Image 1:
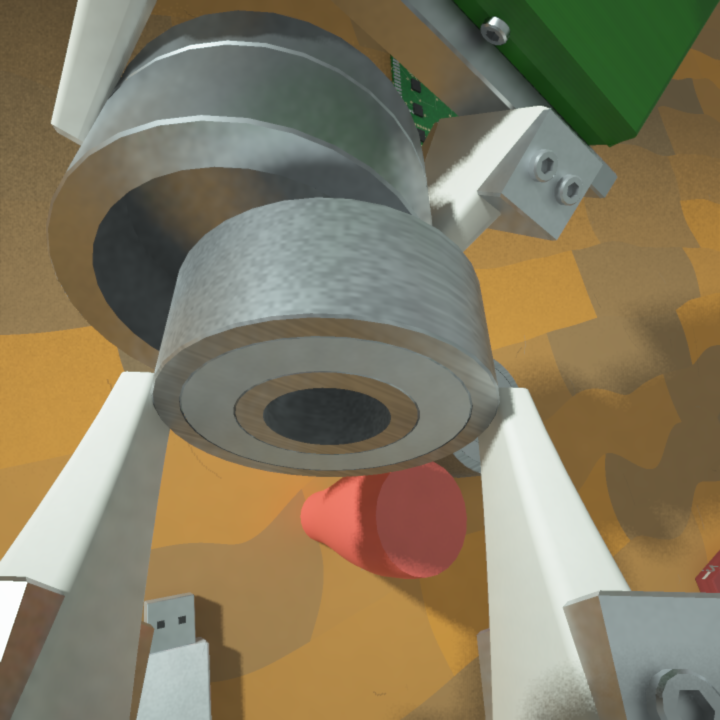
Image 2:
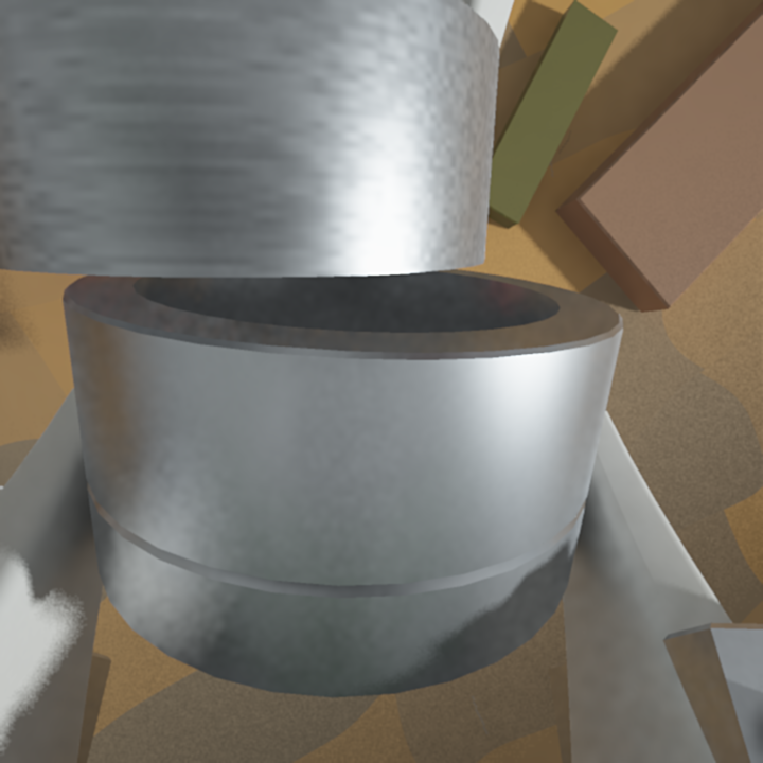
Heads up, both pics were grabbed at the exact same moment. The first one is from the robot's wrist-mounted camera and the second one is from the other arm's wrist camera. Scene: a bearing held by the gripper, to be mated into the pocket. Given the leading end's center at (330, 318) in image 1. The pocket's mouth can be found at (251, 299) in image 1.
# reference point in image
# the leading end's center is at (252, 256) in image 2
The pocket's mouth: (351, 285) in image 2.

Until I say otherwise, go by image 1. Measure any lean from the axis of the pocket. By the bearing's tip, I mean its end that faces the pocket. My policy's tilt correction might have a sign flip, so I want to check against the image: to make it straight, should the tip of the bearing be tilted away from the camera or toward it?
The tip should be tilted away from the camera.
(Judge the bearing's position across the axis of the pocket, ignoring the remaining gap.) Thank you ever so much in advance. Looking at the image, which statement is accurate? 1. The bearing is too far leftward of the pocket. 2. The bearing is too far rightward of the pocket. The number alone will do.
2
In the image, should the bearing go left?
Yes
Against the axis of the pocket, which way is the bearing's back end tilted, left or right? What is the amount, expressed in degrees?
right, 1°
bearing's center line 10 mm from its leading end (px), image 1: (328, 372)
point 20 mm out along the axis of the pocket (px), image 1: (233, 406)
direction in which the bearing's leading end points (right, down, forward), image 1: [0.00, -0.85, 0.53]
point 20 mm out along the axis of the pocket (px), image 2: (359, 96)
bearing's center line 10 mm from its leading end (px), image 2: (246, 149)
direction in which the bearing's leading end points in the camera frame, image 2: [-0.01, 0.96, 0.29]
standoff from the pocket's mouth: 3.6 mm
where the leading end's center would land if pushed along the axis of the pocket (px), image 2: (252, 291)
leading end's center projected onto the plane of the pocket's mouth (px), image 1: (330, 301)
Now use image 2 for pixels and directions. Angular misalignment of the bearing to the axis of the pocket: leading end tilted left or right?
right
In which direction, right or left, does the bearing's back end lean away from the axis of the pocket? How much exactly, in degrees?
left, 2°
